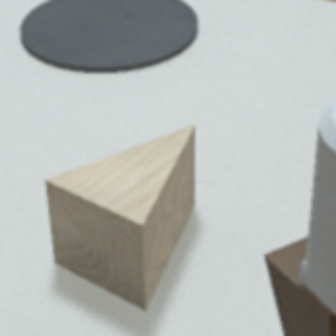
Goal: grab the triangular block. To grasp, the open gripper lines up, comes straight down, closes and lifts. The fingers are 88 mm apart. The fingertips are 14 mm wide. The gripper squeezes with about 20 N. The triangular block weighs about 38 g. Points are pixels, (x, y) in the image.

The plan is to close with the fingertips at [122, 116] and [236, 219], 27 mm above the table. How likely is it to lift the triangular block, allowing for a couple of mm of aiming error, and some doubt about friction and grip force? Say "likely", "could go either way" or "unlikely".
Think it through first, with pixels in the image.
Way in: clear.
The fingers overlap it by 15 mm from their tips.
Width at the pads: 16 mm
Once gripped, the pads press on it about 20° from head-on.
Weight: about 38 g
Center of mass: [130, 216], 31 mm horizontally from the middle of where it's gripped
The pads can hold that.
Answer: likely
